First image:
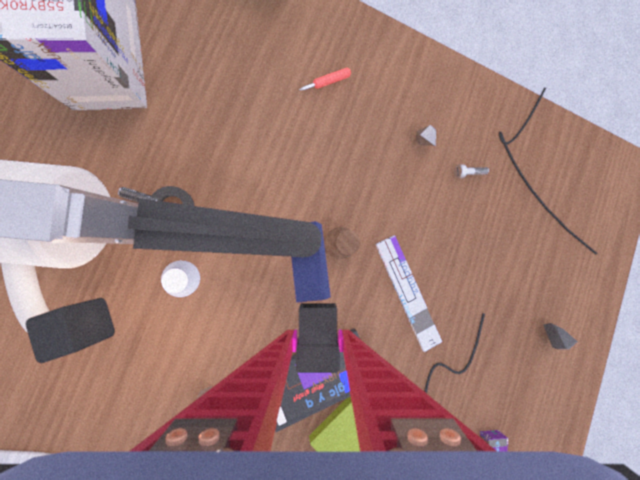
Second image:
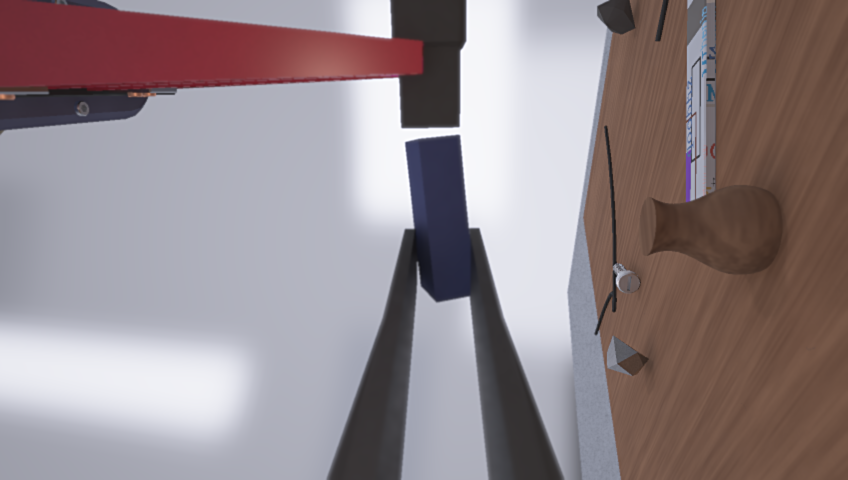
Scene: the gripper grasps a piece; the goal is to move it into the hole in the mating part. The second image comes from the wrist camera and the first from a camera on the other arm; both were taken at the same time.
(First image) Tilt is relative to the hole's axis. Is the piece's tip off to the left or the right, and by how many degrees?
The right, 7°

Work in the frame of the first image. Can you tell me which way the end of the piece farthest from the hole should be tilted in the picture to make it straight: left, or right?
Right

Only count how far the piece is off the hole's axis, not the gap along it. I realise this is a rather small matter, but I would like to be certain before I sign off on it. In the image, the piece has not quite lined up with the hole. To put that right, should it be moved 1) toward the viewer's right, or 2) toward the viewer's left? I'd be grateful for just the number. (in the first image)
1

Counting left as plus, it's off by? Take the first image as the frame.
2.6 mm

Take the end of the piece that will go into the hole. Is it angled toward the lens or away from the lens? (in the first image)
Toward the lens
